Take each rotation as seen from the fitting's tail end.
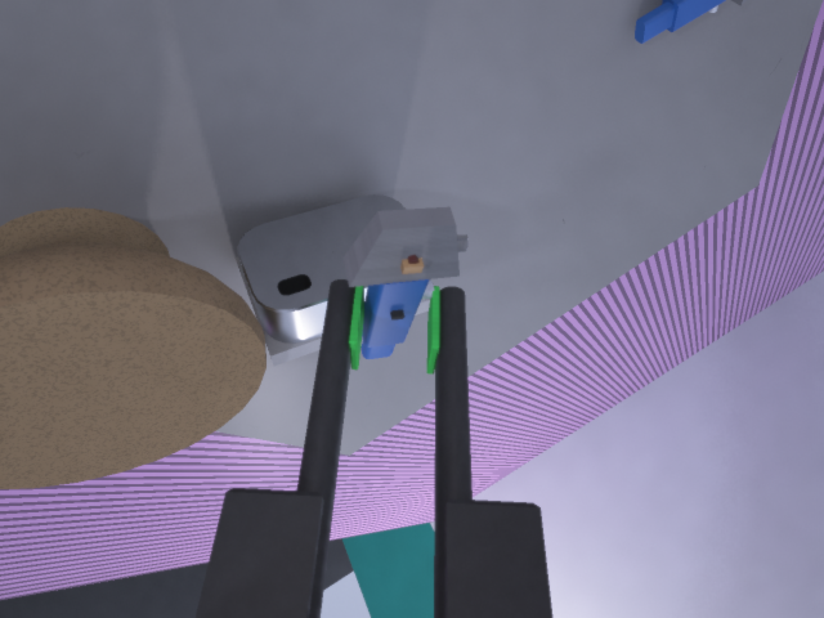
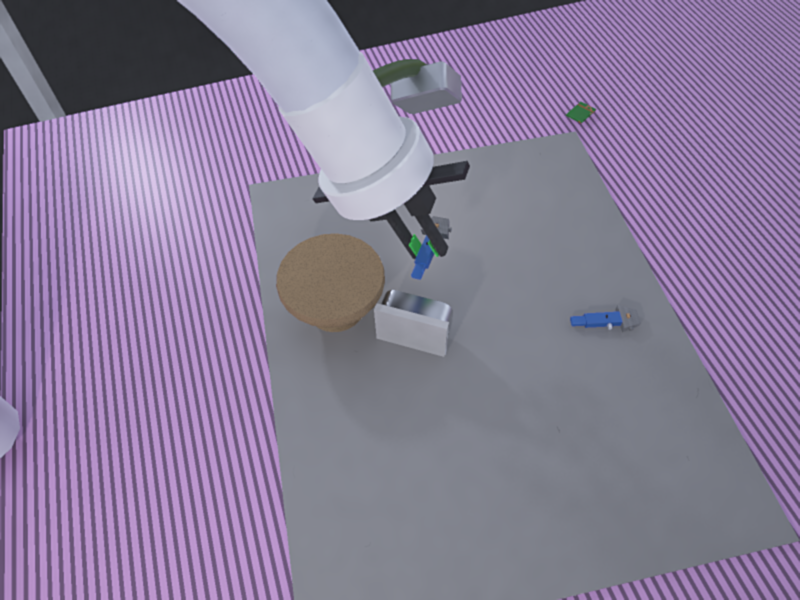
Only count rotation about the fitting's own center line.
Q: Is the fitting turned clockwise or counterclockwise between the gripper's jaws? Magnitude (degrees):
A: Counterclockwise, 16 degrees
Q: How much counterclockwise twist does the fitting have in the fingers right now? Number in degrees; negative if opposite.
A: 16
